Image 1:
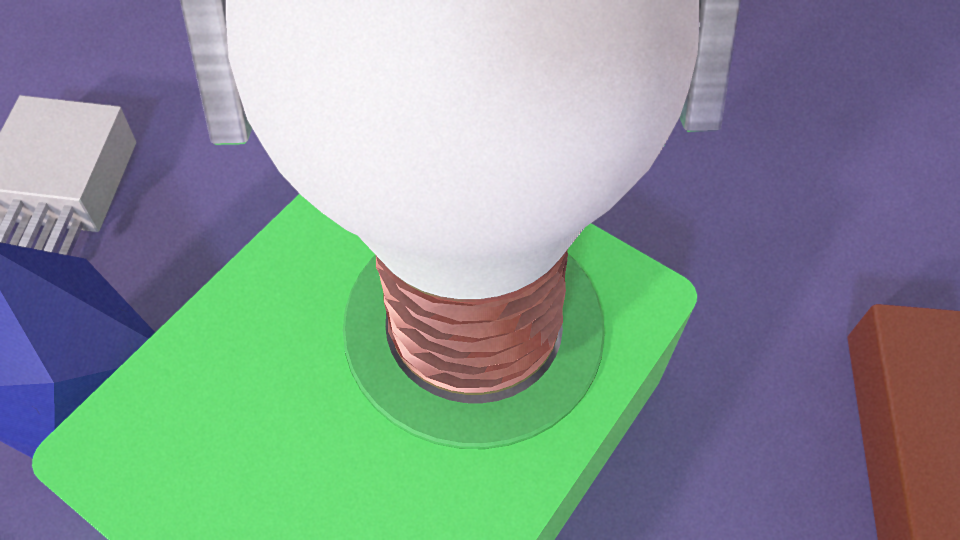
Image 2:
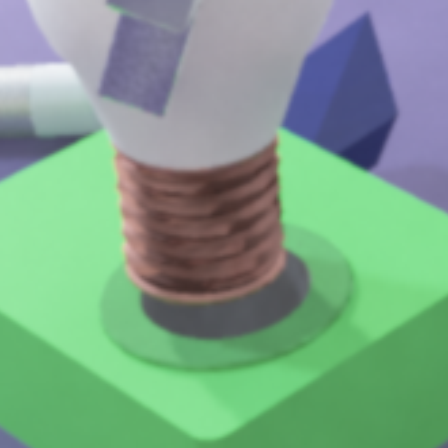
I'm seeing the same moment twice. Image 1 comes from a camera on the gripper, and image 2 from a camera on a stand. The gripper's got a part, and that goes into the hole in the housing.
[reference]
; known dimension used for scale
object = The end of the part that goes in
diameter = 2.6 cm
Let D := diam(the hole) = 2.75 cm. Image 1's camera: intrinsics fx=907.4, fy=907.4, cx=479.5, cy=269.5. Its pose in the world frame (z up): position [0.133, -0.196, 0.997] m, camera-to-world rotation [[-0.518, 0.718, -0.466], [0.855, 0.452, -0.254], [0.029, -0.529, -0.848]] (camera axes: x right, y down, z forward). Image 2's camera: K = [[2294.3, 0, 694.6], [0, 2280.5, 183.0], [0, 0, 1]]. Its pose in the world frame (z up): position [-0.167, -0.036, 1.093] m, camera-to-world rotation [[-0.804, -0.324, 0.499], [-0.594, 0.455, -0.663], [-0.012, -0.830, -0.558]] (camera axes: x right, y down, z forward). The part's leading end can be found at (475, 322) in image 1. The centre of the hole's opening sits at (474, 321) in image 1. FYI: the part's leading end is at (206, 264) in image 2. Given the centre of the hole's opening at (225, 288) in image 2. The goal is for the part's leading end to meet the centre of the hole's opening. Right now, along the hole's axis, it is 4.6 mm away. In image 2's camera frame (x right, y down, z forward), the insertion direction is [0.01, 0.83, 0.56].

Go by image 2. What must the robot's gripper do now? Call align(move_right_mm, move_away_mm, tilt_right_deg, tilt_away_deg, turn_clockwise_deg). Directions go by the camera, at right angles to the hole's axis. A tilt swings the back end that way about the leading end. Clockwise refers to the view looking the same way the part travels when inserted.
align(2.5, -0.9, -4, -1, 0)
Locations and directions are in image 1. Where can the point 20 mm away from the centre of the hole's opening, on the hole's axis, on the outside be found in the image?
(477, 250)
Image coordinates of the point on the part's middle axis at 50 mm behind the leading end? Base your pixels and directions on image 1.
(465, 68)
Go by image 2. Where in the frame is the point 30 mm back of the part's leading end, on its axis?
(193, 102)
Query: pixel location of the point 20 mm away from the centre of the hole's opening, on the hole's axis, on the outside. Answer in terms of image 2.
(209, 185)
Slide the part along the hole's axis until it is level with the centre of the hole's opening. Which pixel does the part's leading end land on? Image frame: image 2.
(209, 287)
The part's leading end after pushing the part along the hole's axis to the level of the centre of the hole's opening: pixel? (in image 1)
(474, 336)
